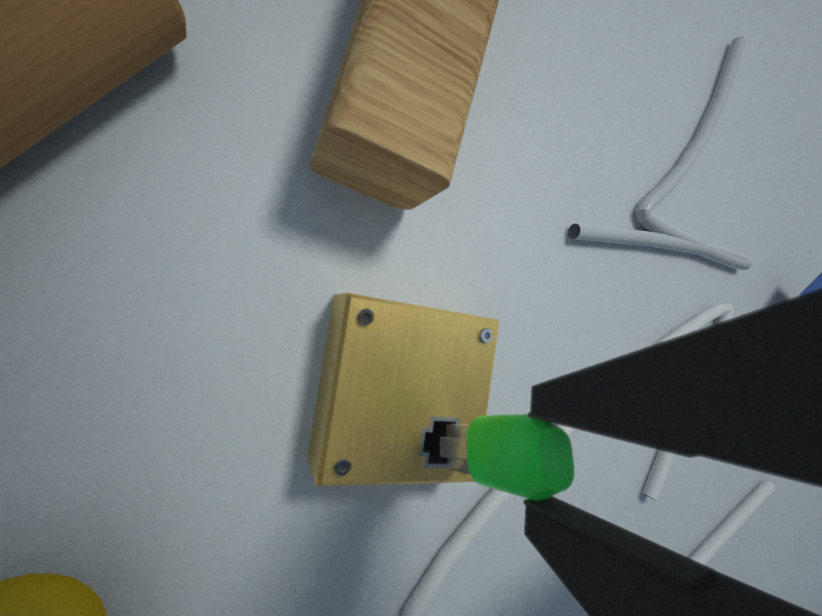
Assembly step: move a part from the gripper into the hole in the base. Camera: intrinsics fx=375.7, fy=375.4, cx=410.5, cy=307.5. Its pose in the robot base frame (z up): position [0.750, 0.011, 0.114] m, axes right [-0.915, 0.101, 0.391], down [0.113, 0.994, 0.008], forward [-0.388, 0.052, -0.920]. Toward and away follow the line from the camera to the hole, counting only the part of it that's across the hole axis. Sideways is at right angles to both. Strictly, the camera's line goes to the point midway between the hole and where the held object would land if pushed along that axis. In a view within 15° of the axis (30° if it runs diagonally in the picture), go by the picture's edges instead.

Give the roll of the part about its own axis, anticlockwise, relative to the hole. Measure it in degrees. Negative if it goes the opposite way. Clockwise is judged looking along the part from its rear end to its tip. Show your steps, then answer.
Across its tip, its midline runs from x=456, y=424 to x=457, y=468
Matched to the hole, that would run from x=457, y=424 to x=457, y=468
So it's rolled about 2° anticlockwise
Answer: +2
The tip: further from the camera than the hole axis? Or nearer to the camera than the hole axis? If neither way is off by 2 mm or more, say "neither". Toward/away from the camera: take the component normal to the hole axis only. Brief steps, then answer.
Tip at x=457, y=446, hole at x=442, y=442
Gap along the axis ≈ 3.3 mm
Pushed straight in, it lands at x=451, y=442
Its miss has a component of 8.1 px further from the camera
Scale that way ≈ 2.96 px/mm
Offset = 8.1 / 2.96 = 2.7 mm
Answer: further
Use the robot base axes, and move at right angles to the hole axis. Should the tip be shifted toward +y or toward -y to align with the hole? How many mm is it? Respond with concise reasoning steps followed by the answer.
Move toward the bottom of the picture ≈ 1.5 mm, along [0.69, 0.72, 0.00]
Move further from the camera ≈ -2.7 mm, along [-0.72, 0.69, 0.00]
y: 1.5 × 0.72 + -2.7 × 0.69 = -0.8 mm
Answer: -y, 0.8 mm
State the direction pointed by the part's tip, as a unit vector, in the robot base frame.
[0.02, 0.28, -0.96]
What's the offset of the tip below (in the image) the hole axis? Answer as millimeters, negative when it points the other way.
-1.5
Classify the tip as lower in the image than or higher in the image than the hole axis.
higher
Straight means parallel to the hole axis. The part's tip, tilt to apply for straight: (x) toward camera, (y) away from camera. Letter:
x
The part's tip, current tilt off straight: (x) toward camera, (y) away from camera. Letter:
y
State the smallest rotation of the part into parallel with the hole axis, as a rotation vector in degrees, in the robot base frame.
[-16, 1, 0]
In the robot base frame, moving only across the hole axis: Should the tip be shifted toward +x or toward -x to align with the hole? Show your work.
Move toward the bottom of the picture ≈ 1.5 mm, along [0.69, 0.72, 0.00]
Move further from the camera ≈ -2.7 mm, along [-0.72, 0.69, 0.00]
x: 1.5 × 0.69 + -2.7 × -0.72 = 3.0 mm
Answer: +x
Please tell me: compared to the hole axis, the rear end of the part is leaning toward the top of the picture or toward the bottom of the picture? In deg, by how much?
up, 13°
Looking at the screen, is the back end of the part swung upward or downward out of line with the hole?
upward
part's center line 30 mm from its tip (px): x=525, y=454
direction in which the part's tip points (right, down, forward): [-0.37, 0.27, 0.89]
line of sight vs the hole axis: 34°
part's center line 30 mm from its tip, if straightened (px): x=529, y=496
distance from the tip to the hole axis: 3.1 mm
